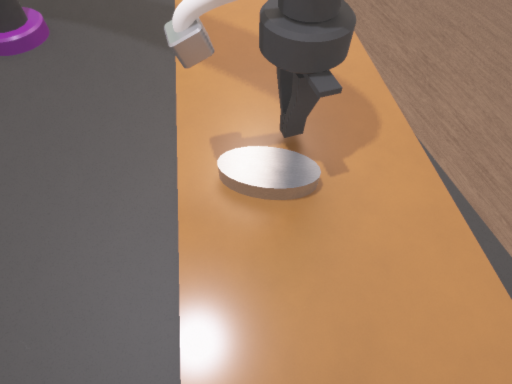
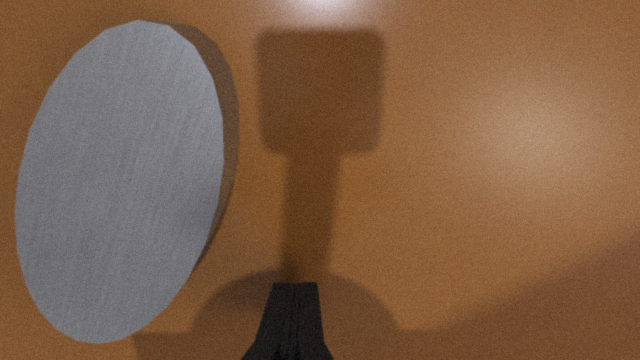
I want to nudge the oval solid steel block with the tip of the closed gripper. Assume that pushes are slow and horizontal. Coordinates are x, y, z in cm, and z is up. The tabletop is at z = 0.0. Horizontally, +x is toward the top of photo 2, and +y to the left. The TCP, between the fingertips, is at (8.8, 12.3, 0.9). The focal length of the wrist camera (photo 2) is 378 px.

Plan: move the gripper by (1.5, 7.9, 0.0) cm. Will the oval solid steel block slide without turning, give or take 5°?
No

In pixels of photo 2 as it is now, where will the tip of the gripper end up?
(44, 270)

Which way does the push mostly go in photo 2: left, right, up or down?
left

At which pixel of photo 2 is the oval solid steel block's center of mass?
(132, 194)

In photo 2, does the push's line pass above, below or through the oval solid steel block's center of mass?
Below it

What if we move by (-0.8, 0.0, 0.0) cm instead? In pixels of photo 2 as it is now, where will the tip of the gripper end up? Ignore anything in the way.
(297, 330)
